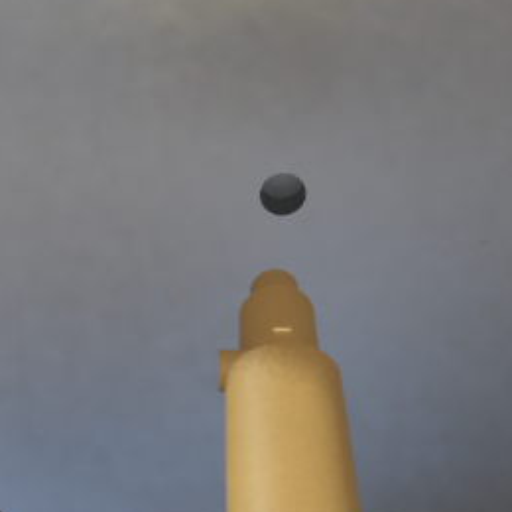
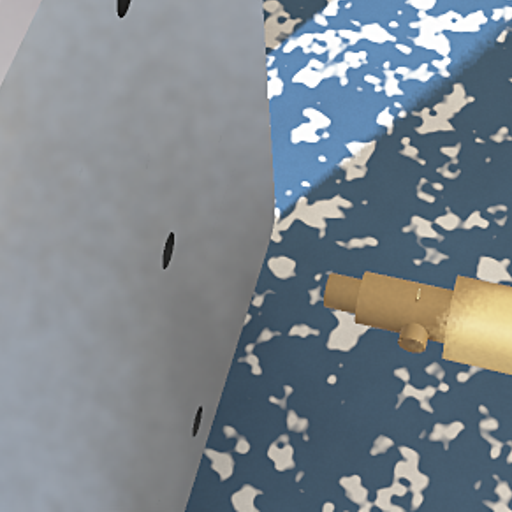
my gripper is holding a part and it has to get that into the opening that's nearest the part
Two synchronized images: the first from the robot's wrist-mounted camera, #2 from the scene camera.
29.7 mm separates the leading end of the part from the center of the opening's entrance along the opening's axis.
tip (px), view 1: (274, 289)
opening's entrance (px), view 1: (283, 194)
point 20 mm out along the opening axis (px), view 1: (290, 270)
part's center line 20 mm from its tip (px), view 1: (282, 393)
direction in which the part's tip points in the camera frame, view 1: [0.00, -0.71, 0.71]
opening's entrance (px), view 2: (168, 250)
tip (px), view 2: (327, 289)
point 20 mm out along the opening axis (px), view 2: (277, 274)
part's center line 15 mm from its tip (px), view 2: (414, 309)
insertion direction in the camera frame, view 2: [-0.95, -0.18, 0.24]
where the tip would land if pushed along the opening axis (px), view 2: (162, 252)
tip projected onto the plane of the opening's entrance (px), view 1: (265, 172)
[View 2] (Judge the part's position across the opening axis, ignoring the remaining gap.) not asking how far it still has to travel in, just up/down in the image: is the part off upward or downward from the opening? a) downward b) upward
a
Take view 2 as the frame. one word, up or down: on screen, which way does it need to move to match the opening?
up
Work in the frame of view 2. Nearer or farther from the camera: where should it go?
farther
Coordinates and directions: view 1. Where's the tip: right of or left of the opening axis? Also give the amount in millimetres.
2.2 mm left
